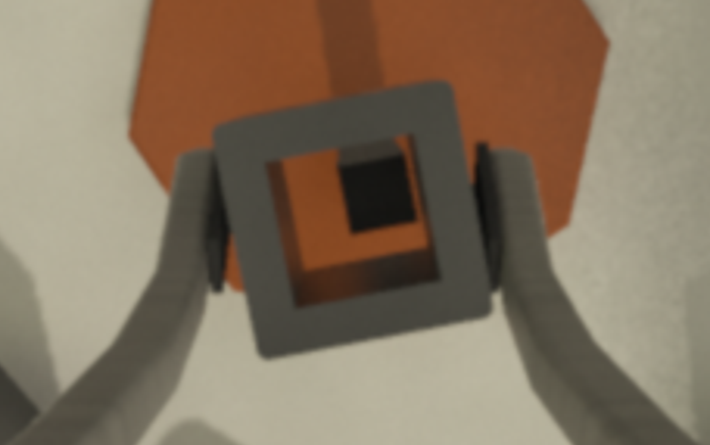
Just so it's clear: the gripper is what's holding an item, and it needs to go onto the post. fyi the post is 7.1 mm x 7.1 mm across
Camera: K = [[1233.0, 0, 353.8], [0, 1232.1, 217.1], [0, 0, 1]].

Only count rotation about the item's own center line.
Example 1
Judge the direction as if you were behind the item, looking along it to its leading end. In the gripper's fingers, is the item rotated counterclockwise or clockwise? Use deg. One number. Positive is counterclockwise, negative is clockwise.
+11
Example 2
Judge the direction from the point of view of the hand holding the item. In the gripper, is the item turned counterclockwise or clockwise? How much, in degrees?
11 degrees counterclockwise
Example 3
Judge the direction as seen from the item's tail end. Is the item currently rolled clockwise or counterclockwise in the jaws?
counterclockwise
